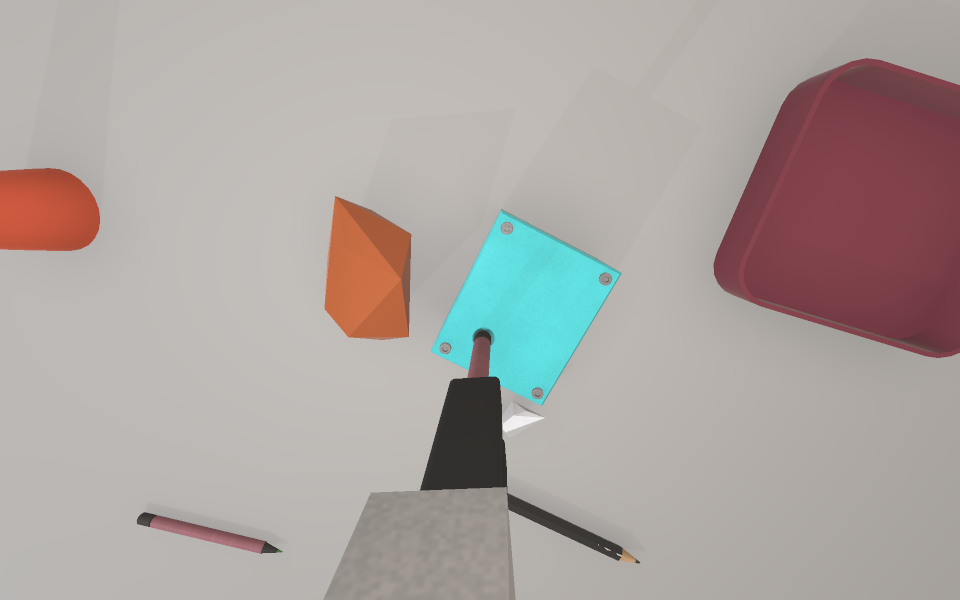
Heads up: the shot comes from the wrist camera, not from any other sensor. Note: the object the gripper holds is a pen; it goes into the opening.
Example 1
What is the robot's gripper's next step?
It's lined up and straight, so guide it straight in.
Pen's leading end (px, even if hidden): (483, 337)
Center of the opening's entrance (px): (483, 338)
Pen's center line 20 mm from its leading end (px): (481, 353)
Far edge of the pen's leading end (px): (482, 343)
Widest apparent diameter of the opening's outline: 21 px
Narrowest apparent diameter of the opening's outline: 20 px
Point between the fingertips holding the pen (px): (479, 423)
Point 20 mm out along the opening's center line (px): (482, 354)
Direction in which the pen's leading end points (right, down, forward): [0.05, -0.24, 0.97]
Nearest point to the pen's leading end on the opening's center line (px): (483, 338)
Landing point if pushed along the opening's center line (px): (483, 337)
